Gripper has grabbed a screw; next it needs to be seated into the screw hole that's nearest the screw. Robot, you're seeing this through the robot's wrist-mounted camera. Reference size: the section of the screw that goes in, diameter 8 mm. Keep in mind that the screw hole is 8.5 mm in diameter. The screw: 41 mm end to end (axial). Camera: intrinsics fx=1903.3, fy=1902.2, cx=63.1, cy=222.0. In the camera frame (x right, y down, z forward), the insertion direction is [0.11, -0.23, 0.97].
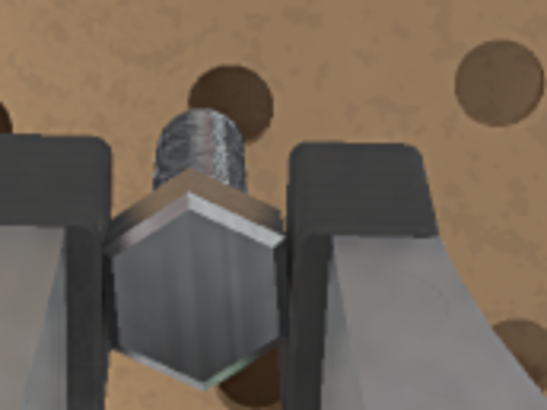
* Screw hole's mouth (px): [230, 107]
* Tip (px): [200, 150]
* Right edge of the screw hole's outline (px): [273, 108]
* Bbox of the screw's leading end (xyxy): [157, 108, 243, 192]
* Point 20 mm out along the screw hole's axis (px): [223, 146]
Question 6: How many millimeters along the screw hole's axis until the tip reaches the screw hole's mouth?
Hard to tell from nearly end-on: about 0 to 20 mm. A look from the side would settle it.
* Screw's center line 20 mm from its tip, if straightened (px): [189, 199]
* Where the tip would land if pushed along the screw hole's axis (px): [207, 118]
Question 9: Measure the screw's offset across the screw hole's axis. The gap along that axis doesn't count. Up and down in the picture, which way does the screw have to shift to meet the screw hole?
Up
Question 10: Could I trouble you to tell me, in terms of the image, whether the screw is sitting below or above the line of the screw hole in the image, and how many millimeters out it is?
Below, 1 mm
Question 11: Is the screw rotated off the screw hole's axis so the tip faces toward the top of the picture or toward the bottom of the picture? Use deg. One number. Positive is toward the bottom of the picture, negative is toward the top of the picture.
-2.9
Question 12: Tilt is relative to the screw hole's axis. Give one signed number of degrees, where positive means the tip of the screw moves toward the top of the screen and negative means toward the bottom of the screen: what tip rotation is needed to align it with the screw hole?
-2.9
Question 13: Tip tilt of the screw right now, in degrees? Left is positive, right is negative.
+2.1°
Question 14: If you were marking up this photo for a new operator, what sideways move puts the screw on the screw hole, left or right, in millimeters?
Right, 2 mm
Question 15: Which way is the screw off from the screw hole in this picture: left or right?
left
